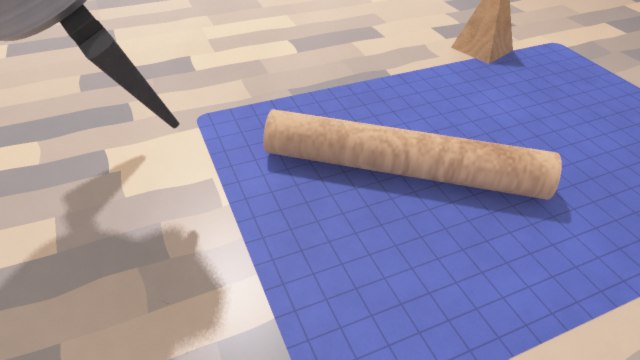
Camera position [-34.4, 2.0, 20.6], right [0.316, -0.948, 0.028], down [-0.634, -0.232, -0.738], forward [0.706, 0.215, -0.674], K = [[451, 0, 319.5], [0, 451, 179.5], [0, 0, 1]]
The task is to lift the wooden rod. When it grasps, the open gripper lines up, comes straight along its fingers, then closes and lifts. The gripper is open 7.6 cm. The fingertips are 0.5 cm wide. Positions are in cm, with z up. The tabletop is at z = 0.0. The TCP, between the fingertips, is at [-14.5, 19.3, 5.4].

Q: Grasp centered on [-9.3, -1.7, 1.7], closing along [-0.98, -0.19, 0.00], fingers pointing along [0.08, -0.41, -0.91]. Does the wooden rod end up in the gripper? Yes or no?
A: Yes
